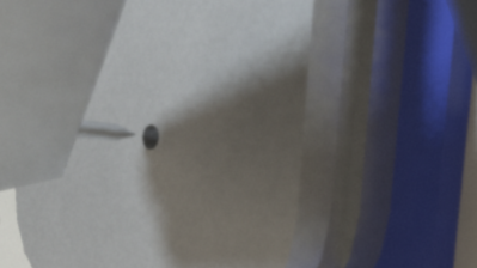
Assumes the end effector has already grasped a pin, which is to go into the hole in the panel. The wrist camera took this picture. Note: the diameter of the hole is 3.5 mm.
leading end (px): [134, 134]
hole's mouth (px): [150, 137]
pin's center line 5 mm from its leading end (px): [108, 131]
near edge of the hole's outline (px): [158, 137]
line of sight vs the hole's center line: 49°
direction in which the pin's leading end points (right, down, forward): [0.78, -0.03, 0.62]
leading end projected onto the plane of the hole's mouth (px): [143, 134]
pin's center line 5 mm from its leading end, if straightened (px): [106, 133]

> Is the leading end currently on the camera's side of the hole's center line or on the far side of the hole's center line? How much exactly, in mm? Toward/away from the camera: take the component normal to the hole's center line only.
far side, 1.5 mm

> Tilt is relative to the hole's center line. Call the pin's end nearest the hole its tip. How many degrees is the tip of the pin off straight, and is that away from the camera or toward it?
5°, away from the camera

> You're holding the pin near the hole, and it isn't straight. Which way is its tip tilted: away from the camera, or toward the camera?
away

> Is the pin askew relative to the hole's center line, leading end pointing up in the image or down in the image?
down

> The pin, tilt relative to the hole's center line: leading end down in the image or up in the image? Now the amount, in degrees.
down, 3°
